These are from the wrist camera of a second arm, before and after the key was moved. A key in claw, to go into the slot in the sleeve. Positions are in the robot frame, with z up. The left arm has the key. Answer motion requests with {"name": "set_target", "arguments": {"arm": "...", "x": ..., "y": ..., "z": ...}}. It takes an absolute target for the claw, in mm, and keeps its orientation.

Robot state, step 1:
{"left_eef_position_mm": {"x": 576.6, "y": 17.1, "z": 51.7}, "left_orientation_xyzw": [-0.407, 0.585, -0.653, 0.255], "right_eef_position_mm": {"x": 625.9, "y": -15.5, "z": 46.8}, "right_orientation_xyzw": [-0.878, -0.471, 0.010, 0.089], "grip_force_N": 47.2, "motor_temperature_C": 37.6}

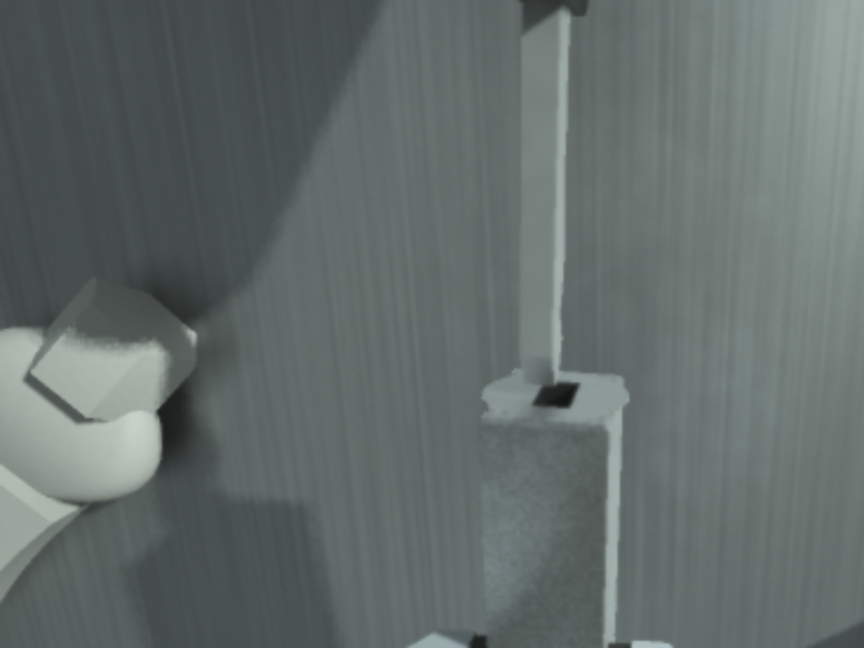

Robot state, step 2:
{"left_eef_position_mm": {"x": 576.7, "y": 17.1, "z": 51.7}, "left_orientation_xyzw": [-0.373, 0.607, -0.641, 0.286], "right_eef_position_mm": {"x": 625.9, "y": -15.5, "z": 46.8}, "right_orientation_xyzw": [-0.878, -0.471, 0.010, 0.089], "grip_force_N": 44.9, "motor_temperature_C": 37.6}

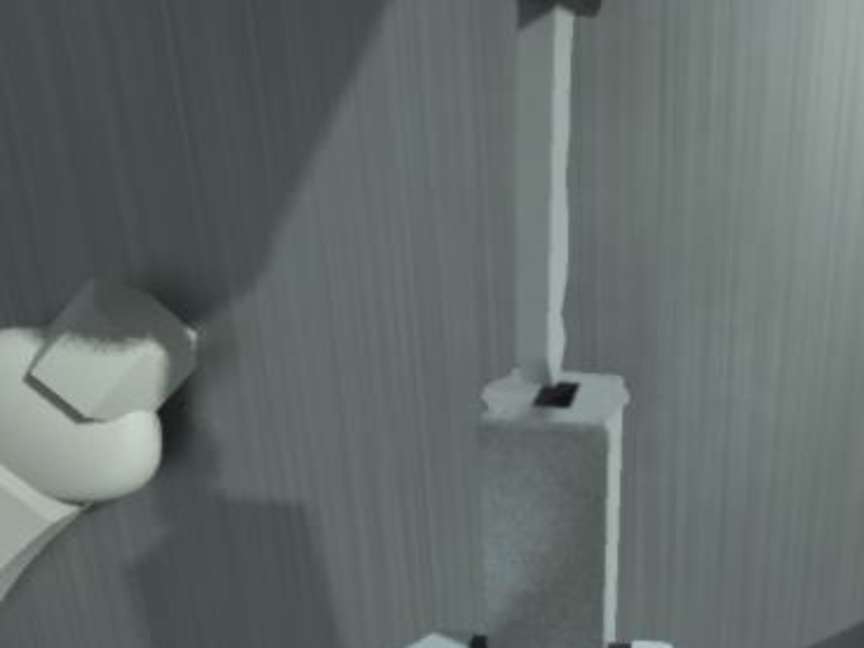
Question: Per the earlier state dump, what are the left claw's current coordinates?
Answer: {"x": 576.7, "y": 17.1, "z": 51.7}
